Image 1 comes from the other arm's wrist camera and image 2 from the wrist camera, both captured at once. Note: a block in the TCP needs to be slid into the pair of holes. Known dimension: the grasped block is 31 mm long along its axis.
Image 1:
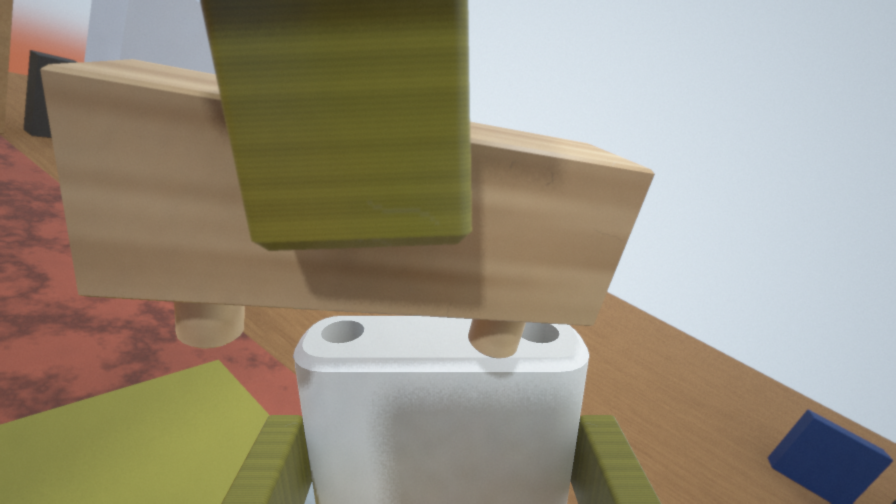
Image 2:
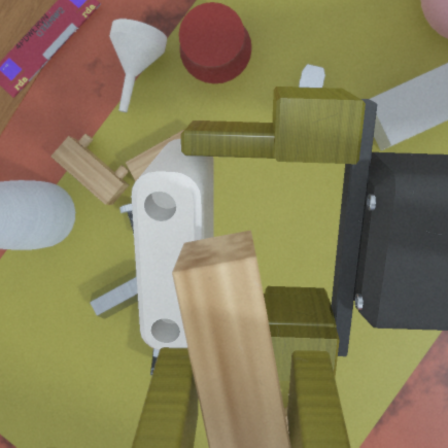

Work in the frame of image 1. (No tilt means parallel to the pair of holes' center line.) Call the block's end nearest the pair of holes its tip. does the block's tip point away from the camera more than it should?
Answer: yes
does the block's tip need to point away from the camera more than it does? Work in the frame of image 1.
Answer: no
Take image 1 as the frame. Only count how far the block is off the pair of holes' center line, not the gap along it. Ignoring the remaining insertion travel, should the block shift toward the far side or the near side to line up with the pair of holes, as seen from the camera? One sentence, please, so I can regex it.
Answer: It should shift toward the far side.
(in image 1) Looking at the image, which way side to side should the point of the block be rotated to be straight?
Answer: Right
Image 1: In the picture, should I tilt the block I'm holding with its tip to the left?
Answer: No
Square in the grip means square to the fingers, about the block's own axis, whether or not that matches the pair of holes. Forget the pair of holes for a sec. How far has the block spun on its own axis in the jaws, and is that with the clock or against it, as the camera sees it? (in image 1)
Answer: 12 degrees against the clock
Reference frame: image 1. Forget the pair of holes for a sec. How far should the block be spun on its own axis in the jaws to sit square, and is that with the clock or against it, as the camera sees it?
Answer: 12 degrees with the clock
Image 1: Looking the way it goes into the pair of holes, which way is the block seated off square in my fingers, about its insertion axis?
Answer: Counterclockwise
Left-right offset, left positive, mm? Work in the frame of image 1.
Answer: 13 mm
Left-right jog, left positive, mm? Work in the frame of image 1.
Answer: -13 mm
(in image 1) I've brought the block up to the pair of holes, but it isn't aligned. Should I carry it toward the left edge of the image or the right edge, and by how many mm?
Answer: The right edge, 13 mm
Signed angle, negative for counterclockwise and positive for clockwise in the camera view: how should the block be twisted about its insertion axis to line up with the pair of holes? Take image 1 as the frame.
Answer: 11°
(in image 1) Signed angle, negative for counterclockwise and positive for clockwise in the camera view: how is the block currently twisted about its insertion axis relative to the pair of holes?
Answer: -11°
